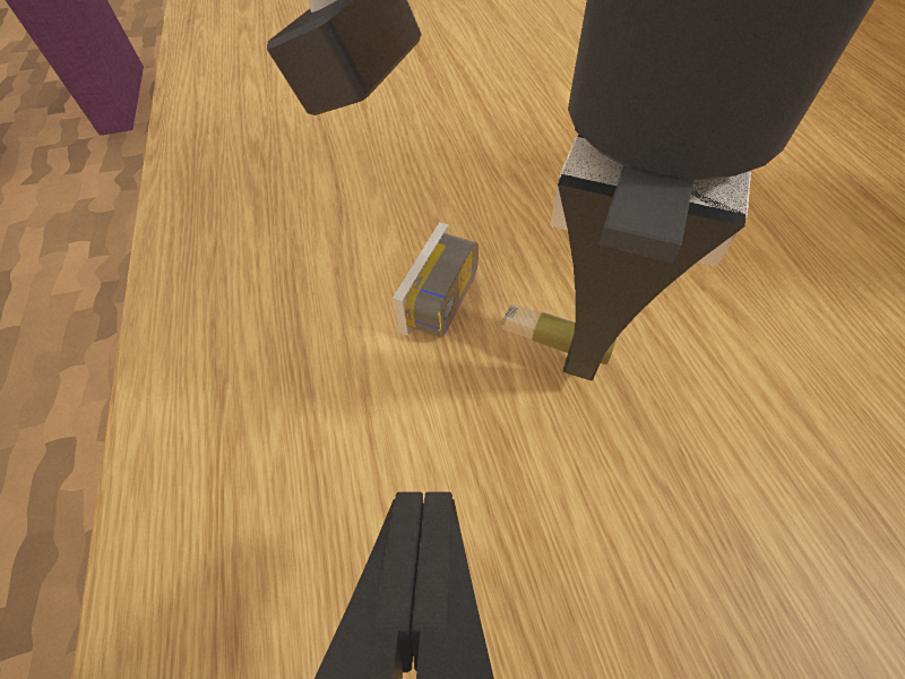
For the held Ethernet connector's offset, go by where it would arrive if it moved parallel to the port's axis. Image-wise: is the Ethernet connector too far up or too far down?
Too far up
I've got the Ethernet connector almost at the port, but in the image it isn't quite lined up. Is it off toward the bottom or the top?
top
